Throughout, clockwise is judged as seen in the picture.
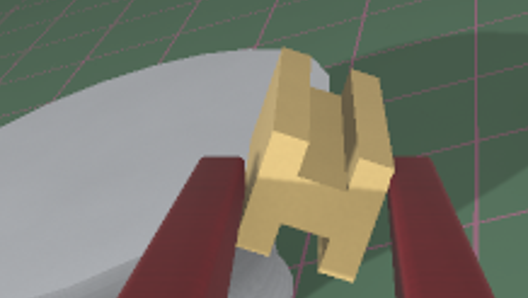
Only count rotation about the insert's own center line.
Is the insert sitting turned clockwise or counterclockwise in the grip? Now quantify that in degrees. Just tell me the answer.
19° clockwise
